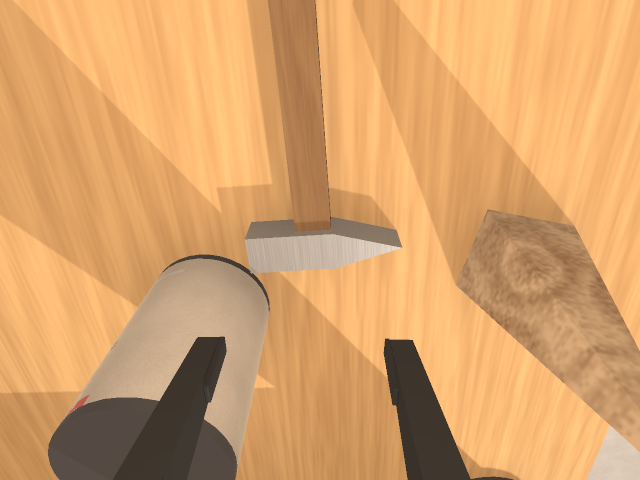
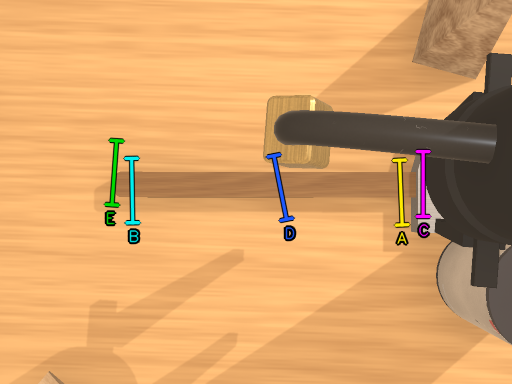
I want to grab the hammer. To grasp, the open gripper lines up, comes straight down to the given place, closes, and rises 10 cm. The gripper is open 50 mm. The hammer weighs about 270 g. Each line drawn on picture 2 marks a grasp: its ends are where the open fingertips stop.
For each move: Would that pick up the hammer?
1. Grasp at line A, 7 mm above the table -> Yes.
